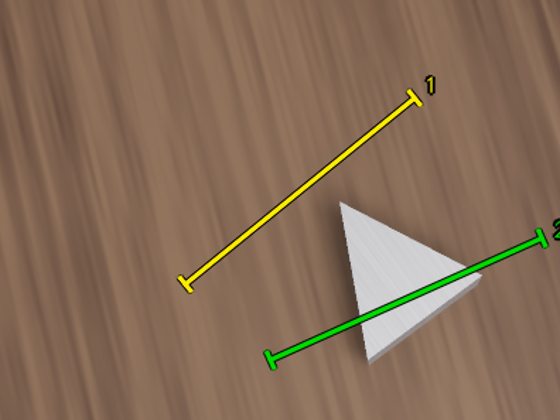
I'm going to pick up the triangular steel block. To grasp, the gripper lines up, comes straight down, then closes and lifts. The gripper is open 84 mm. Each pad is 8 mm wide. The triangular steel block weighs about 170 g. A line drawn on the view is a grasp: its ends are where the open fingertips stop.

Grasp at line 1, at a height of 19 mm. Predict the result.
The fingers miss it, and close on air.
